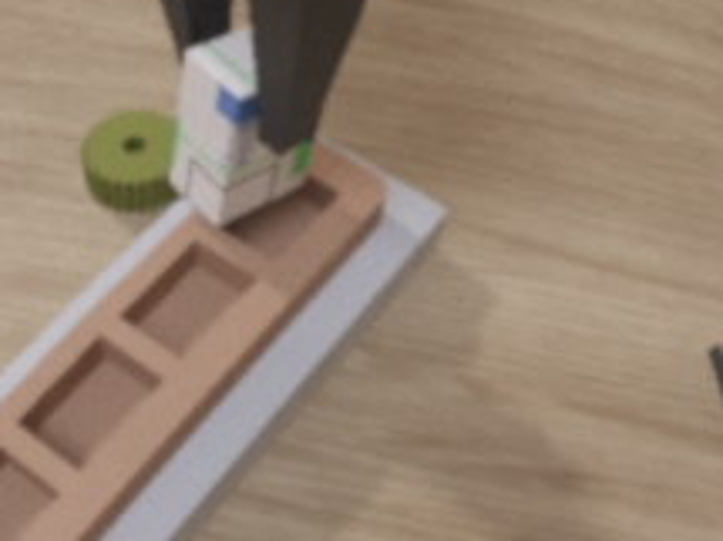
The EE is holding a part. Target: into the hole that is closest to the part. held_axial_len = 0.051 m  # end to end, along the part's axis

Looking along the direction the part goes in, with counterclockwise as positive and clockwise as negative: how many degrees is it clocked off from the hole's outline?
-13°
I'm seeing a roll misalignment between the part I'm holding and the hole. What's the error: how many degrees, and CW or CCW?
13° CW
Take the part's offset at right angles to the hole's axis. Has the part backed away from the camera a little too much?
Yes
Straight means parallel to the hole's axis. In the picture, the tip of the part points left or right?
left
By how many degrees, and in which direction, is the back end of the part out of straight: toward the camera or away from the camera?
3°, away from the camera
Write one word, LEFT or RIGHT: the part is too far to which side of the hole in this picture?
LEFT
